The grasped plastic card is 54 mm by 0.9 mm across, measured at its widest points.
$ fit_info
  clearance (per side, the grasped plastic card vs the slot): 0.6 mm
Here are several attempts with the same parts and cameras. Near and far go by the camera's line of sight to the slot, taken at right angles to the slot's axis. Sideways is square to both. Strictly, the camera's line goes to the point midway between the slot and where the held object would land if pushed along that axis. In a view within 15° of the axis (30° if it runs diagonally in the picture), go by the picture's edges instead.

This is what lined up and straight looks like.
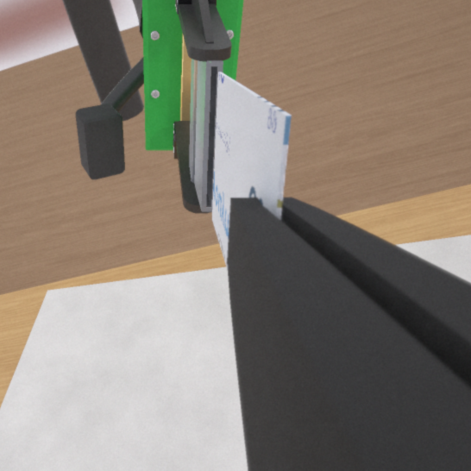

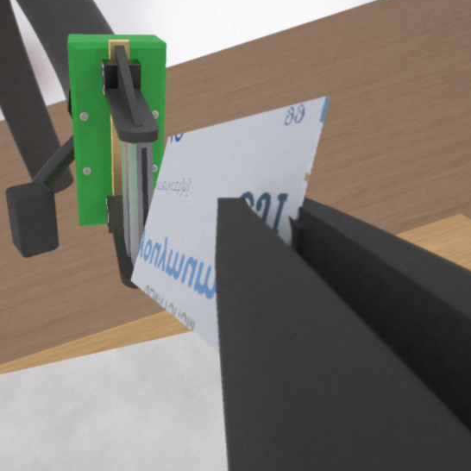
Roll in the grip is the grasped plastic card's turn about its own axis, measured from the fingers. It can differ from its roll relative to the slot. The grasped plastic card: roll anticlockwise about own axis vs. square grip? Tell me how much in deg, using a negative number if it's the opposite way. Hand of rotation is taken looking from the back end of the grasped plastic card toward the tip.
-16

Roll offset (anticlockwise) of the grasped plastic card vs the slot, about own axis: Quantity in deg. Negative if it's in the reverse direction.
-19

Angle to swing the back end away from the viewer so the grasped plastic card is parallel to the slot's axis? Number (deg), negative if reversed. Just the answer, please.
+3
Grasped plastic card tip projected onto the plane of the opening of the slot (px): (145,200)
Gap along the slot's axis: 14.9 mm

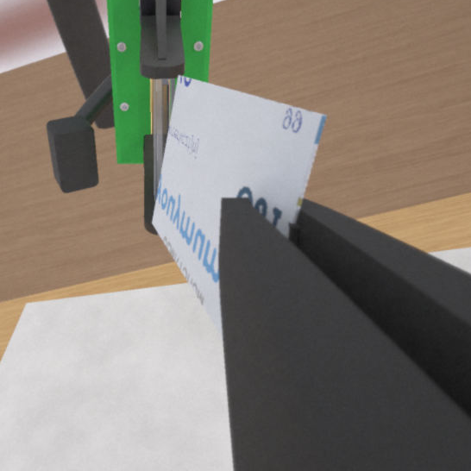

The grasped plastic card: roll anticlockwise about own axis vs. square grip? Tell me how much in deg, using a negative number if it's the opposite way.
-10

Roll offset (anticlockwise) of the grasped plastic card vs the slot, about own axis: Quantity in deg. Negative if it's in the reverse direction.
-10

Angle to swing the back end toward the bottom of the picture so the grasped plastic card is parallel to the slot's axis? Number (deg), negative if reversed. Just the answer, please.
0
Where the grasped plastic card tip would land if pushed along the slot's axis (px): (165,150)
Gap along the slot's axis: 4.0 mm

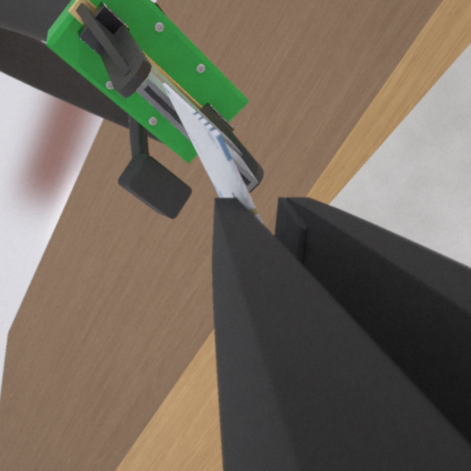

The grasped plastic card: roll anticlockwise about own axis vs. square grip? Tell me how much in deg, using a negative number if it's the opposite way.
+27

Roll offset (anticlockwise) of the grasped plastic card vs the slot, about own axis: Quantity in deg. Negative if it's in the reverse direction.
-20

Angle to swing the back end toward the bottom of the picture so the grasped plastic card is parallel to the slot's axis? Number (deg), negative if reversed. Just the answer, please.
0
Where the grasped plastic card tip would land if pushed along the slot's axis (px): (195,144)

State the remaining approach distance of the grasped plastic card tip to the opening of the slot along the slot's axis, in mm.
Hard to tell from nearly end-on: probably 0 to 17 mm. A side view would help.

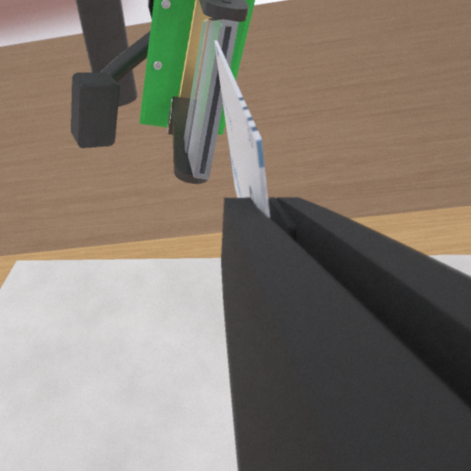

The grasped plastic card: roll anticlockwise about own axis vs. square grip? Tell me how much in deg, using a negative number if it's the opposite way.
+12

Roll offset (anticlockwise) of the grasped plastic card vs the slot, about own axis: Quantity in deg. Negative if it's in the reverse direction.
+20

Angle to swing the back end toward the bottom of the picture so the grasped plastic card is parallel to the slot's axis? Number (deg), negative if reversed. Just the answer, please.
-9
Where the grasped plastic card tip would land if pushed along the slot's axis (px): (220,112)

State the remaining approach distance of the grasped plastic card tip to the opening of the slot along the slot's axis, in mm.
Hard to tell from nearly end-on: probably 3 to 22 mm. A side view would help.

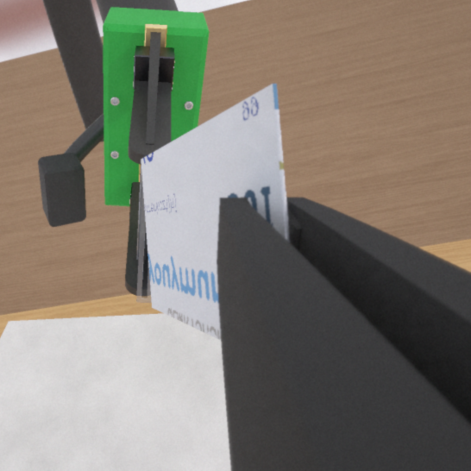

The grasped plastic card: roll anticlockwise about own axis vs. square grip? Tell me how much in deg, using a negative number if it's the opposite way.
+4

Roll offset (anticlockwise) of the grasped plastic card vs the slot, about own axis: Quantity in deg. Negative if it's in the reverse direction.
+4

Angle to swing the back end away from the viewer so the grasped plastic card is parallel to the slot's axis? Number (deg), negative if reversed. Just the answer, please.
+26
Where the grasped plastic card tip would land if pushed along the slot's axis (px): (147,221)
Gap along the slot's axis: 10.9 mm

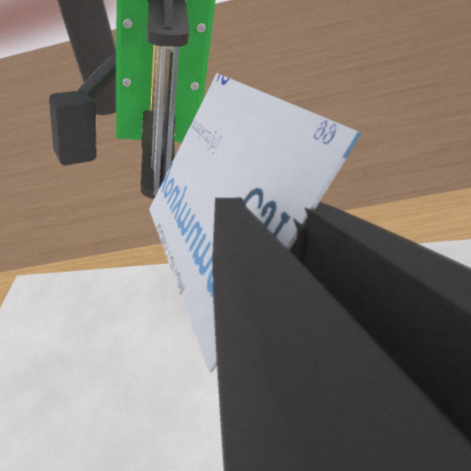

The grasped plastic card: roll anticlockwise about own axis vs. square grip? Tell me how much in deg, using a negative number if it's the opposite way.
-26

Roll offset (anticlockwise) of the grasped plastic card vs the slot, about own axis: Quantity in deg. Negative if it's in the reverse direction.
-22

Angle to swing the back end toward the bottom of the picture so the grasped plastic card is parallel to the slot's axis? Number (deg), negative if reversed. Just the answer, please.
-2
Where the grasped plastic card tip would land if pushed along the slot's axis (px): (179,133)

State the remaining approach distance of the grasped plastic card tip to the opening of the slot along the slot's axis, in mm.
Hard to tell from nearly end-on: probably 7 to 27 mm. A side view would help.

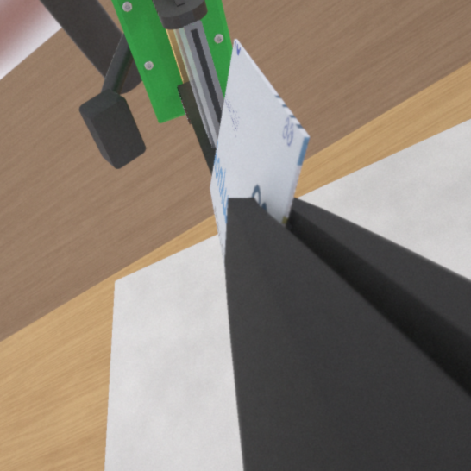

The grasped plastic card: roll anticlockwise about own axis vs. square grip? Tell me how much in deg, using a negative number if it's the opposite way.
-5

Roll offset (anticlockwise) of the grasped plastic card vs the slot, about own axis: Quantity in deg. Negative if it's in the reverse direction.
-25

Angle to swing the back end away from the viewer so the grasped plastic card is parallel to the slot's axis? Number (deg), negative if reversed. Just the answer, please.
-1
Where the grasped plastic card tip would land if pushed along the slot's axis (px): (219,114)
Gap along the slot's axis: 6.7 mm
